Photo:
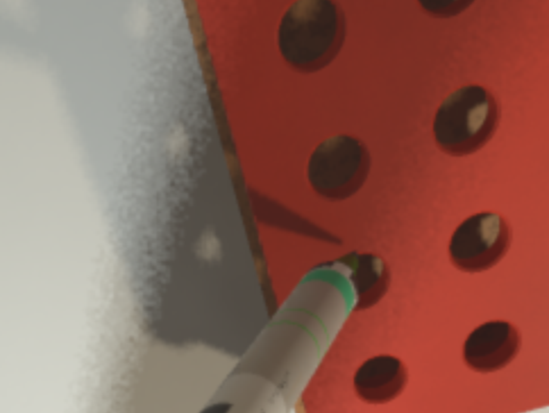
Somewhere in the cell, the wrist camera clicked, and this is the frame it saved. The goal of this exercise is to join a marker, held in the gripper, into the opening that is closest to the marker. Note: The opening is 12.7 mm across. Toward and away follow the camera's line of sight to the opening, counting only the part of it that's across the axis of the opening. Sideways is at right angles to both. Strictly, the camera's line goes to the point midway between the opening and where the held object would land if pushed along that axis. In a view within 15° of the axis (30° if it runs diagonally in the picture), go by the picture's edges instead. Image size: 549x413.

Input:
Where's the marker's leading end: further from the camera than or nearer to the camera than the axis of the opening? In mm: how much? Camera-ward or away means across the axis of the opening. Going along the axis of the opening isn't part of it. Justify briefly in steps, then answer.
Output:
Leading end at (354, 253), opening at (360, 281)
Gap along the axis ≈ 2.6 mm
Pushed straight in, it lands at (353, 249)
Its miss has a component of 32.0 px nearer to the camera
Scale that way ≈ 4.01 px/mm
Offset = 32.0 / 4.01 = 8.0 mm
Final answer: nearer, 8.0 mm
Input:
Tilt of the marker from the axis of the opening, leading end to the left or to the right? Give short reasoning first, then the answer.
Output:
Leading end at (354, 253)
50 mm back along its center line: (299, 334)
If it were straight, that would be at (400, 347)
The difference has a component of 85.4 px to the left
At about 5.78 px/mm, that's 85.4 / 5.78 = 14.8 mm
Its back end leans asin(14.8 / 50) = 17° that way, so its leading end points to the right
Final answer: right
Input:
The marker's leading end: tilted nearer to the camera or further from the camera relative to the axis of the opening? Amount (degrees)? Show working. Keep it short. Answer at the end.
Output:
Leading end at (354, 253)
50 mm back along its center line: (299, 334)
If it were straight, that would be at (400, 347)
The difference has a component of 49.7 px nearer to the camera
At about 4.86 px/mm, that's 49.7 / 4.86 = 10.2 mm
Its back end leans asin(10.2 / 50) = 12° that way, so its leading end points further from the camera
Final answer: further, 12 deg
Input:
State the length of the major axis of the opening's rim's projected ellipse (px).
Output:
59 px
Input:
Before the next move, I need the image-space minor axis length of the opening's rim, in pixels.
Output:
49 px
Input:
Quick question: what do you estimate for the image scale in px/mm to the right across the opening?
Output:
4.6
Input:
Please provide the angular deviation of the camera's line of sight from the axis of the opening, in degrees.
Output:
24 deg
